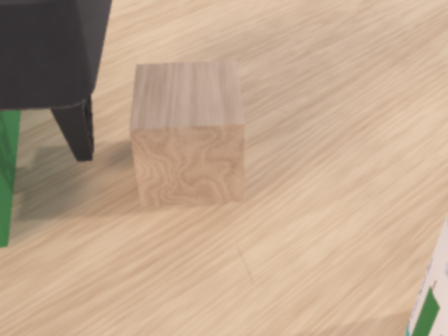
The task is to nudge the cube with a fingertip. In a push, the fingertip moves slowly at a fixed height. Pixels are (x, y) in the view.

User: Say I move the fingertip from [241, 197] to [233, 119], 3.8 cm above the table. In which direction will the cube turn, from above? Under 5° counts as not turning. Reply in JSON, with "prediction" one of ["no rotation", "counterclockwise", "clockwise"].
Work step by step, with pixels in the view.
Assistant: In the view, it goes mostly up.
The center of mass is at [189, 132]. Projected to the push's height, it's at [188, 116].
The push's line passes right of the center of mass.
Pushing up, right of the center of mass, turns it counterclockwise.
Answer: {"prediction": "counterclockwise"}
